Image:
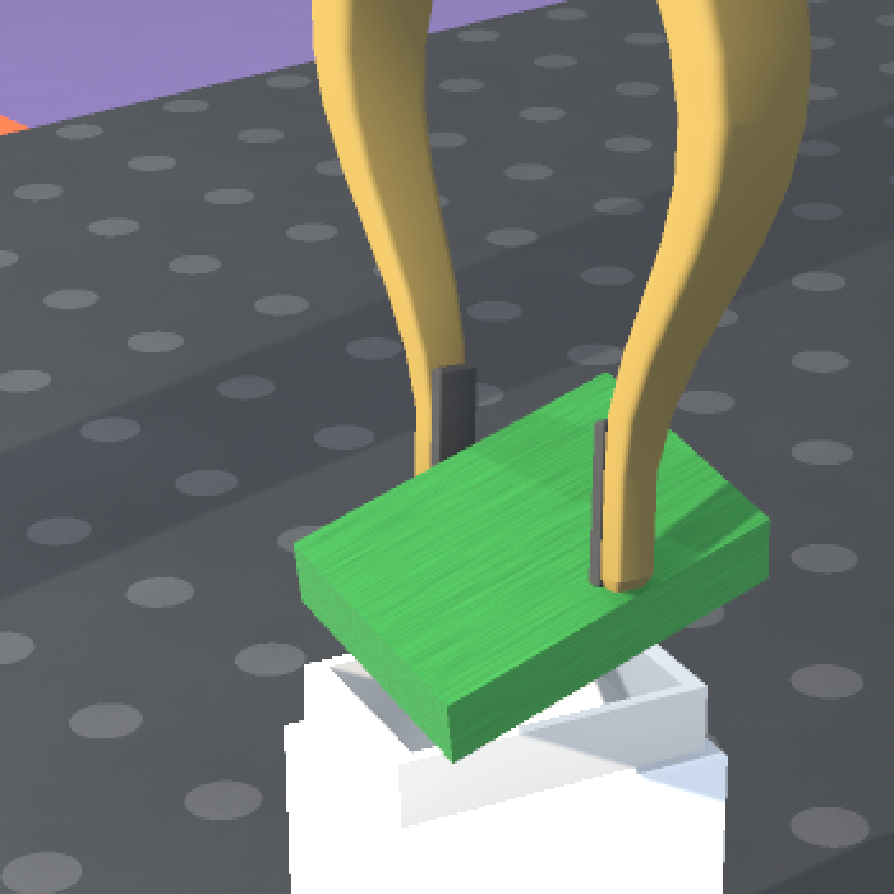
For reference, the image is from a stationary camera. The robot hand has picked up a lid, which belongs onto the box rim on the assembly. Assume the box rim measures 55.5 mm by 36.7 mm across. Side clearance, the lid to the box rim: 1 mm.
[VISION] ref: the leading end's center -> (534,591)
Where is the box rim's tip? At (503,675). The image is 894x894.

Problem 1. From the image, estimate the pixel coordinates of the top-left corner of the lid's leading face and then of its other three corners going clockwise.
(302,602), (609,432), (768,579), (453,765)

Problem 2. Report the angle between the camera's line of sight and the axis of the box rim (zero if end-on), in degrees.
62°

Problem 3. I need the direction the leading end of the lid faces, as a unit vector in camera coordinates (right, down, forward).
[0.07, 0.65, 0.76]

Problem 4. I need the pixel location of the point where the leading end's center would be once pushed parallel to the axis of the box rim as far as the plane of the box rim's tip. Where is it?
(534,707)

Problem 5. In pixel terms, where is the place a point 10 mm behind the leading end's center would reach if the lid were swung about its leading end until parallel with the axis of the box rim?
(534,533)

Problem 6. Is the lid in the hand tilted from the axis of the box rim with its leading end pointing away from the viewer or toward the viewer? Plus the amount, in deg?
away, 21°

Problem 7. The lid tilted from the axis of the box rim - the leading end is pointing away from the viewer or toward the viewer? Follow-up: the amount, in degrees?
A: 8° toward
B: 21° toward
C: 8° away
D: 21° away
D

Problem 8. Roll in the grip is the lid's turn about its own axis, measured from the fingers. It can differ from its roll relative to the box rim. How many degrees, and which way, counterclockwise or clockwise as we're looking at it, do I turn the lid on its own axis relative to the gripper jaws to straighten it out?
7 degrees counterclockwise

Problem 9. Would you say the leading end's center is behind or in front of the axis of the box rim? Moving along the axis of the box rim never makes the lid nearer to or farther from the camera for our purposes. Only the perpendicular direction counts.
in front

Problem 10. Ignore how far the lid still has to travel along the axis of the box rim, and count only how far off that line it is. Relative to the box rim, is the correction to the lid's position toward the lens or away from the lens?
Away from the lens

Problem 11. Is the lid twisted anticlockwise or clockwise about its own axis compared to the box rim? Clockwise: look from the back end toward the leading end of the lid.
anticlockwise

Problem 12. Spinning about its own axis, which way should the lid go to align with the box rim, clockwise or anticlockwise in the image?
It should go clockwise.

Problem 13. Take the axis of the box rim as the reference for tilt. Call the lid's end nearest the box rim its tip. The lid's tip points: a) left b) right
b

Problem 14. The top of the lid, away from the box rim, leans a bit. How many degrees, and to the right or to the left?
3° to the left

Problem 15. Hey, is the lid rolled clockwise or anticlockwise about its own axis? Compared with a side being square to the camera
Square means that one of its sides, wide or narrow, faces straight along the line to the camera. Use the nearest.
anticlockwise
